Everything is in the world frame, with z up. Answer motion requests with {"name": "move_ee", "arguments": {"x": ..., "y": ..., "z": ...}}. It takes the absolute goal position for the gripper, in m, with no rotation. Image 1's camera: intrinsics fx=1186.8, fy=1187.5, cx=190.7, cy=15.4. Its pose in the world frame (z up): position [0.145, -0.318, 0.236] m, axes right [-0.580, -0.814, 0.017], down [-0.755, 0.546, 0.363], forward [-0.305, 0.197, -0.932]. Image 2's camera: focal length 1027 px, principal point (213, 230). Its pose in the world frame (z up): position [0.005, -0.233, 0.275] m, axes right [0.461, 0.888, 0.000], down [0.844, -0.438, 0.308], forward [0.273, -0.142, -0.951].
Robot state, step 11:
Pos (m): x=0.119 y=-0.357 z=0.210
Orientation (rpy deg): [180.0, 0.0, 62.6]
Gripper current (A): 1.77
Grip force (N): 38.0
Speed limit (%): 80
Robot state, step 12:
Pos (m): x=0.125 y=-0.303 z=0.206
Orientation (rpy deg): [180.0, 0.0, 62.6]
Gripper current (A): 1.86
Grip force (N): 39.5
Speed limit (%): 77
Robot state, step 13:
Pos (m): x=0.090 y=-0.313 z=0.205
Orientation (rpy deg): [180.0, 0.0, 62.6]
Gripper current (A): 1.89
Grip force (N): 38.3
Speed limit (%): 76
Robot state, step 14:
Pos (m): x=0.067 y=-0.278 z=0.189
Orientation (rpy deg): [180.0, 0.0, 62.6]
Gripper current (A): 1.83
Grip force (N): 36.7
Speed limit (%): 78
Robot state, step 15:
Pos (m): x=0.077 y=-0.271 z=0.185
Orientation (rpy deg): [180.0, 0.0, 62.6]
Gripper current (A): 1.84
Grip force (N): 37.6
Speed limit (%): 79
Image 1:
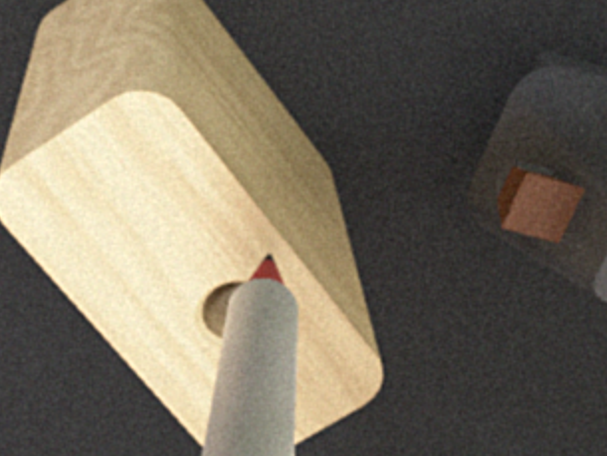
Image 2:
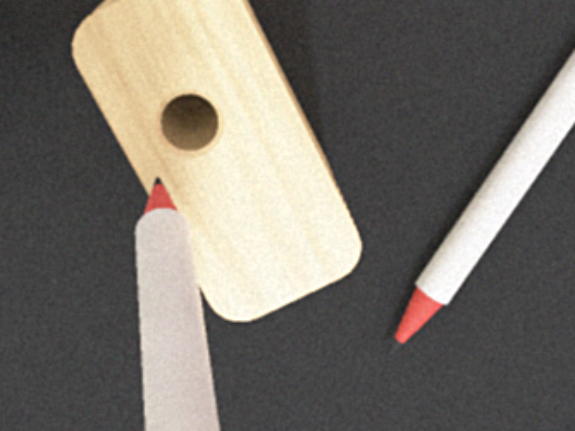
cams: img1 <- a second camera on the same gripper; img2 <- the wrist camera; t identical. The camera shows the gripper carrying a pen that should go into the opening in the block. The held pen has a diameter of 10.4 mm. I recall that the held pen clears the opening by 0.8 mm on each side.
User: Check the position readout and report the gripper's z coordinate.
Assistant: 0.185

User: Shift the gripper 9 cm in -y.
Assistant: {"name": "move_ee", "arguments": {"x": 0.077, "y": -0.361, "z": 0.185}}

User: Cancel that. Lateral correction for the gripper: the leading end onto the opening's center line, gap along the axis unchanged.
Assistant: {"name": "move_ee", "arguments": {"x": 0.070, "y": -0.260, "z": 0.185}}

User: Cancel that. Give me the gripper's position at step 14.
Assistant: x=0.067 y=-0.278 z=0.189

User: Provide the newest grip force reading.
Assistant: 37.6 N
